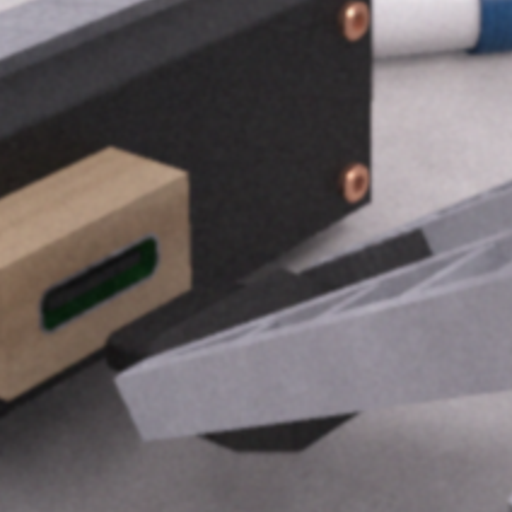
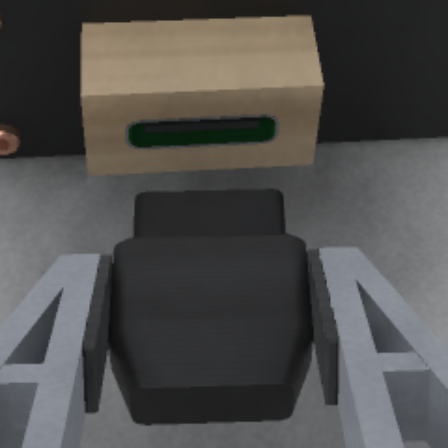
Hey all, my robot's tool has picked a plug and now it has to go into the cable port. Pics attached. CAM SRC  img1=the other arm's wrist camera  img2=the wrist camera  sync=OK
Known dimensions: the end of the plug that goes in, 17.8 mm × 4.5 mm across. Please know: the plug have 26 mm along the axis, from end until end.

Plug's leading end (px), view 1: x=164, y=320
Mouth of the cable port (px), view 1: x=100, y=282
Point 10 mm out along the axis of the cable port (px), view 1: x=169, y=308
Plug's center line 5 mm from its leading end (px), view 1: x=197, y=333
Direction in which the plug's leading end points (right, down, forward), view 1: [-0.82, -0.20, 0.53]
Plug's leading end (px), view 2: x=209, y=200
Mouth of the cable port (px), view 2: x=202, y=131
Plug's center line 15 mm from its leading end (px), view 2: x=210, y=310
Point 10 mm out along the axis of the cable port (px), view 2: x=208, y=198
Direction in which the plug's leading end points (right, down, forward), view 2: [-0.05, -0.68, 0.74]
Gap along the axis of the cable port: 8.9 mm
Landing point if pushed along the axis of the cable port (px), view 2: x=204, y=141
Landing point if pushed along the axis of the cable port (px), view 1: x=103, y=297
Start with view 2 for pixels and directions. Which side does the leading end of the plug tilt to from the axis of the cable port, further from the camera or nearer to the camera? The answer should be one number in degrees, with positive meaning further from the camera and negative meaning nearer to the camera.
2.5
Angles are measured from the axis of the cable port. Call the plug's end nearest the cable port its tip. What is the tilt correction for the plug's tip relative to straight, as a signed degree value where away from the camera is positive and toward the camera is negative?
-2.5°
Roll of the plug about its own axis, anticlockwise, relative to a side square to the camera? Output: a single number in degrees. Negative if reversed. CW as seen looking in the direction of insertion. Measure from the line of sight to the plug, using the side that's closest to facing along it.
0.0
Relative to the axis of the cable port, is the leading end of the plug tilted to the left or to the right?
Right
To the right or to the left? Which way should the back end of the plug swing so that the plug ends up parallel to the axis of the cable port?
Right
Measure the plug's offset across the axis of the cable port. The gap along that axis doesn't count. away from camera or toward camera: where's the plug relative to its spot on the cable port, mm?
away from camera, 2.0 mm
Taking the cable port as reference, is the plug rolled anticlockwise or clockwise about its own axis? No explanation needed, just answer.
Anticlockwise
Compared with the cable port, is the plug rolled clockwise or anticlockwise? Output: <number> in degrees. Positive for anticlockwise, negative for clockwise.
1.6
